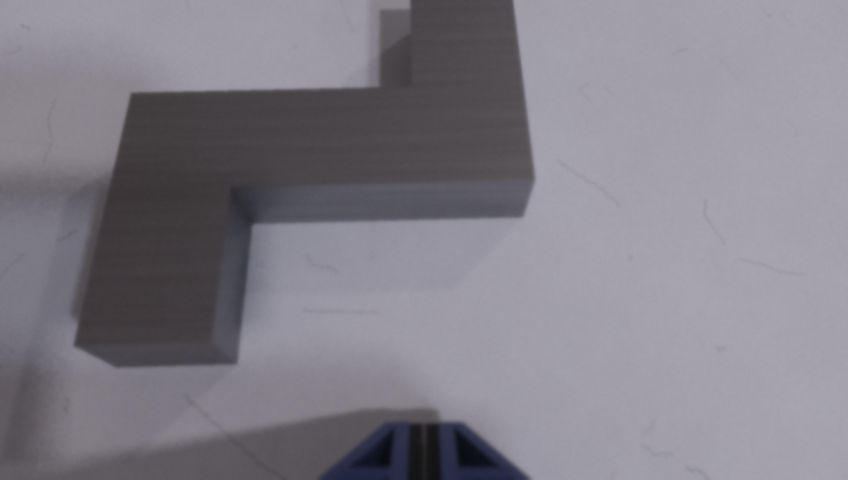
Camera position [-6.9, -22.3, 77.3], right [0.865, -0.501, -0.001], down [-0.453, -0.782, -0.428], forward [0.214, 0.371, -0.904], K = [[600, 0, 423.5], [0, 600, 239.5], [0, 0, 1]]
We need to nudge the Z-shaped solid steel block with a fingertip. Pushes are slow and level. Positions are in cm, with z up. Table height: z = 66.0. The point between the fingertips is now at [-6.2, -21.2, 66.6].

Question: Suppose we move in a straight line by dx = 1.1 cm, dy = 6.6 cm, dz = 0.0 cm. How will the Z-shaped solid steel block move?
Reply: It slides along with almost no turn.

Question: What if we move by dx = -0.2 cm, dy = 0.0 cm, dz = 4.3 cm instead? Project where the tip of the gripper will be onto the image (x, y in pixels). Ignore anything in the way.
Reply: [410, 398]

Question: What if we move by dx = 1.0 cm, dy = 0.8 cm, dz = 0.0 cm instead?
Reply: [448, 372]
